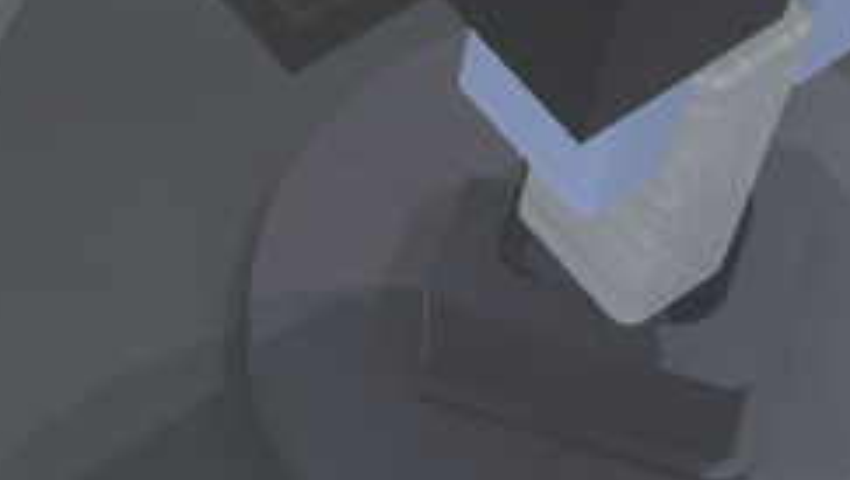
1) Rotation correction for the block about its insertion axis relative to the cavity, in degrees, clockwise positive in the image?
-32

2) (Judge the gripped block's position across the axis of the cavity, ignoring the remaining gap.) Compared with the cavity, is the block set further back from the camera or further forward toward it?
Further forward

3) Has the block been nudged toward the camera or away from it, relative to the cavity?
Toward it

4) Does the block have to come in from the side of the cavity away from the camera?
No

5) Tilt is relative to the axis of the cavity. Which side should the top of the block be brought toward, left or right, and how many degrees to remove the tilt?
Left, 6°
